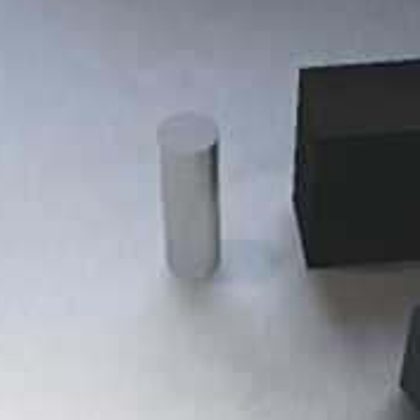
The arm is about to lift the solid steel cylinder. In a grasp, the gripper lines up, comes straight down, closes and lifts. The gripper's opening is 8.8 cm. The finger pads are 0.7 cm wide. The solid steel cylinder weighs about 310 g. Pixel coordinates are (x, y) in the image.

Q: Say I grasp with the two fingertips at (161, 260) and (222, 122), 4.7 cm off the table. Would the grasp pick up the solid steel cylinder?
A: Yes.
